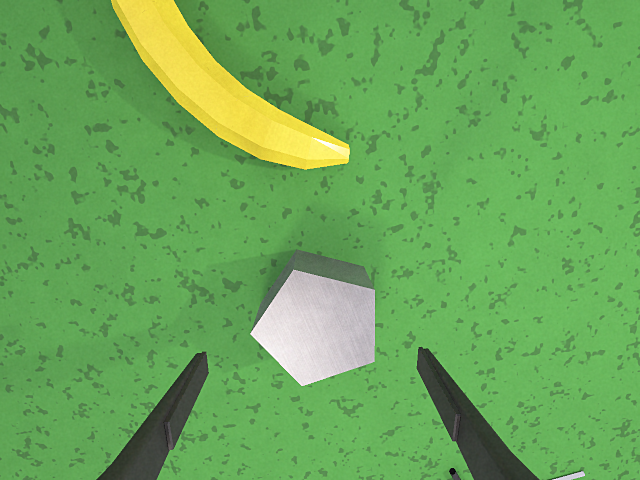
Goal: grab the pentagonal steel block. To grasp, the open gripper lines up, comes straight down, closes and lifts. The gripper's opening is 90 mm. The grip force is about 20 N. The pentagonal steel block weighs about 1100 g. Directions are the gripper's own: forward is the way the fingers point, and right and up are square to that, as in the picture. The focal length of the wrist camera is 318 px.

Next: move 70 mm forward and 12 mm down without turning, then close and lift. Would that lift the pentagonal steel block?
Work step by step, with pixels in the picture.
Open fingertips: (242, 309) and (381, 307)
Their height above the table: 12 mm
Way in: clear.
The fingers overlap it by 26 mm from their tips.
Width at the pads: 71 mm
Once gripped, the pads press on it head-on.
Weight: about 1100 g
Center of mass: (318, 313), 4 mm horizontally from the middle of where it's gripped
The pads can hold that.
Answer: Yes
